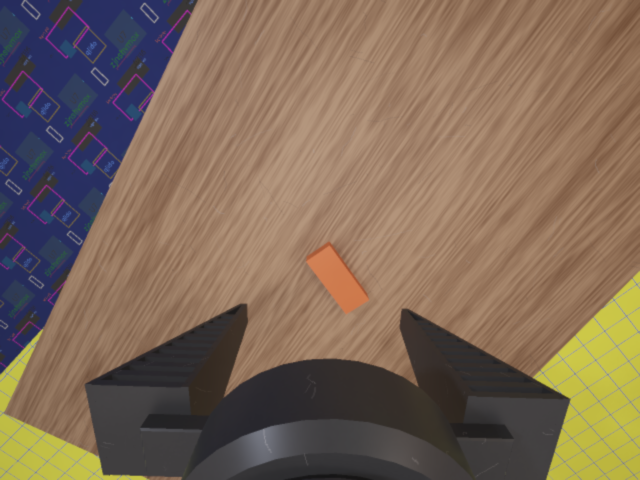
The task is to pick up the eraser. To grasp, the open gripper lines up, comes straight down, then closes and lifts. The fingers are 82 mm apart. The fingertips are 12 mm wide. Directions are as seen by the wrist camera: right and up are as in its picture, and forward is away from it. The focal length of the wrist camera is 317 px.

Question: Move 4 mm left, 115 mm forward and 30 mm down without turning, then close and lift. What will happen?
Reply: The fingers miss it, and close on air.
